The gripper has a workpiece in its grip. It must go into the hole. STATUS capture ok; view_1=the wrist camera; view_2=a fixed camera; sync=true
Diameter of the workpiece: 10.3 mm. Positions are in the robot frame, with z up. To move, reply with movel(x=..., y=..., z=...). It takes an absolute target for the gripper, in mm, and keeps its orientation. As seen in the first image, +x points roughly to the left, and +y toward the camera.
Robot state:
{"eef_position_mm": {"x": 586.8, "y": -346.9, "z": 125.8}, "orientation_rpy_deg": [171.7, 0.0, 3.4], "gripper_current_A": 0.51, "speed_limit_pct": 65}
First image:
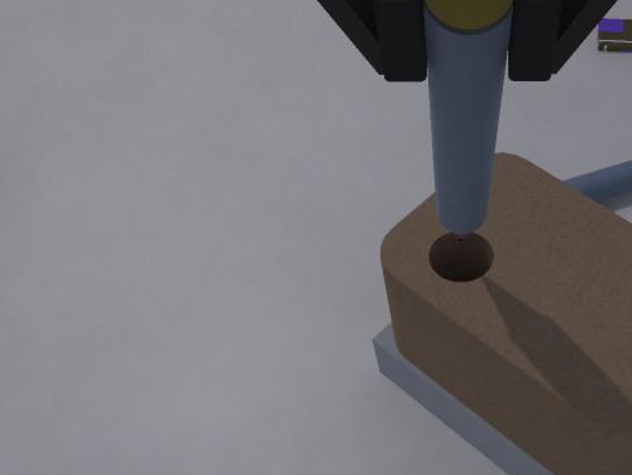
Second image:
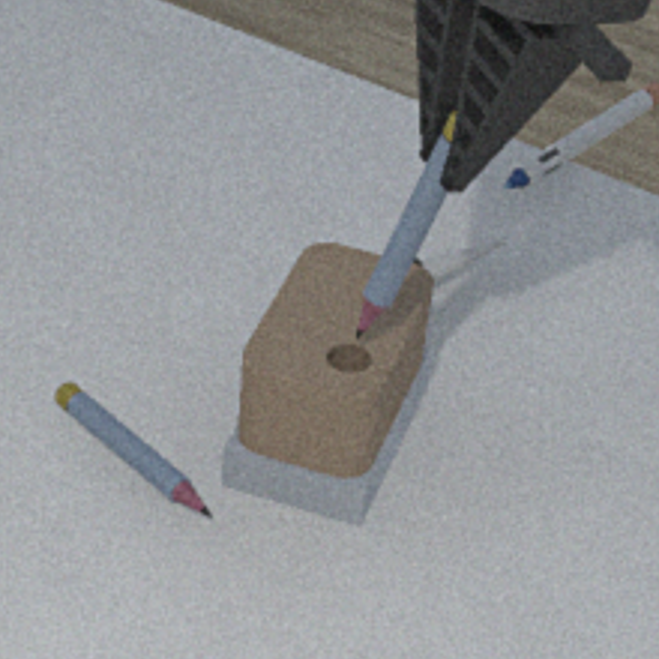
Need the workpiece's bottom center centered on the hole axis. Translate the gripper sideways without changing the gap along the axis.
movel(x=586.9, y=-348.9, z=125.8)
